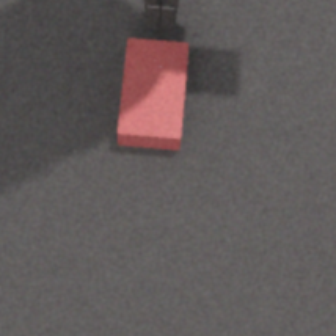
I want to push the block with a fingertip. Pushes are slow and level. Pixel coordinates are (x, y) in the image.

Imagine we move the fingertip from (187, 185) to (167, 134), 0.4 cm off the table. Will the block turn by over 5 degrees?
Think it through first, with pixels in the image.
In the image, it goes mostly up.
The center of mass is at (153, 93).
The push's line passes through the center of mass.
Pushing up, through the center of mass, slides it with almost no turn.
Answer: No
